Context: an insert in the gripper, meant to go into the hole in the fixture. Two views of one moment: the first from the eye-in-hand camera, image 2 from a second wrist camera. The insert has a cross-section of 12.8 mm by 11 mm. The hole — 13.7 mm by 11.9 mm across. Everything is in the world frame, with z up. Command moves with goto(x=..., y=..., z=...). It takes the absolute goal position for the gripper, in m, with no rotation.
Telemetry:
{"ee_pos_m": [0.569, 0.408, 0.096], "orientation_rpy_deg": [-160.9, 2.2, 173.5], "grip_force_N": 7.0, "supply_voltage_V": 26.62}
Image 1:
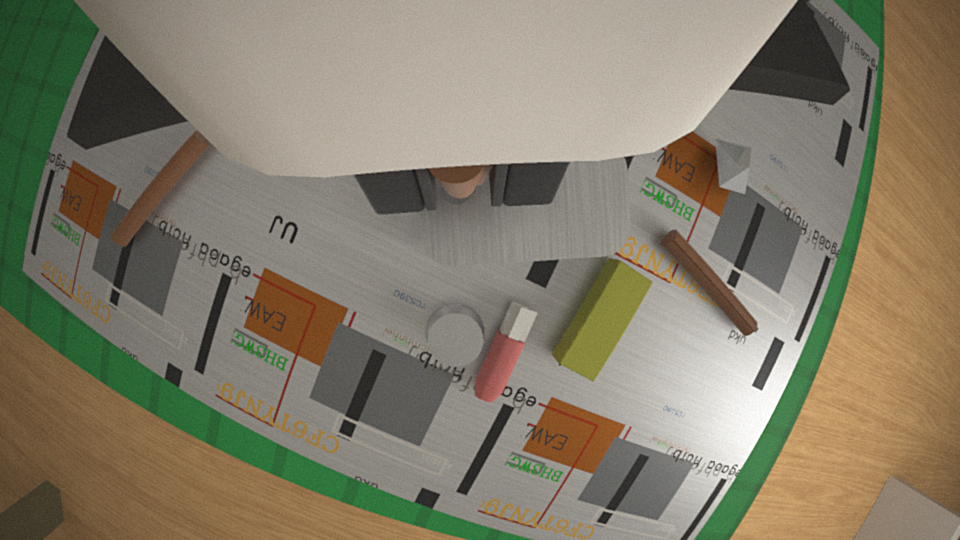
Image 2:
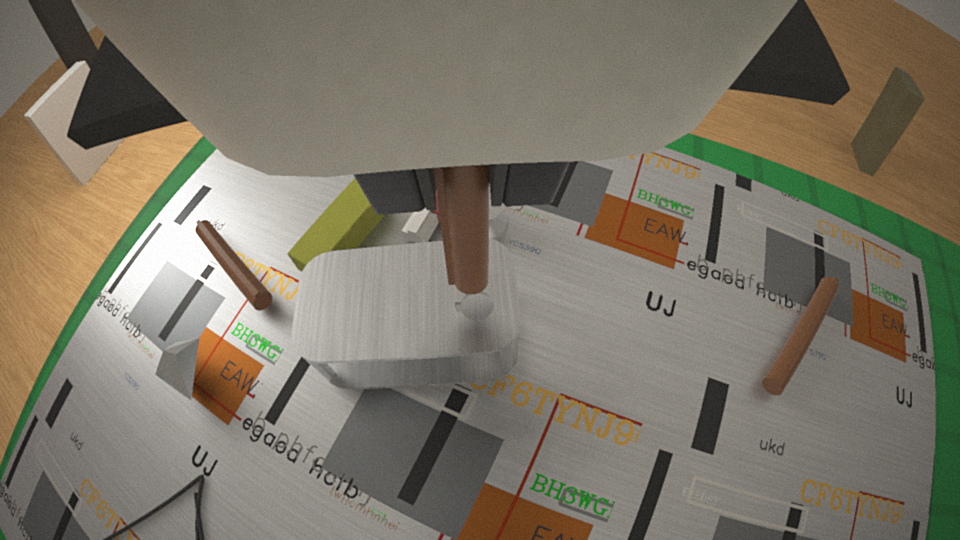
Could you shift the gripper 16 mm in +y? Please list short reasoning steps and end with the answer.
Now at [0.569, 0.408, 0.096]
Move by [0.000, 0.016, 0.000]
x: 0.569 + 0.000 = 0.569
y: 0.408 + 0.016 = 0.424
z: 0.096 + 0.000 = 0.096
=> goto(x=0.569, y=0.424, z=0.096)
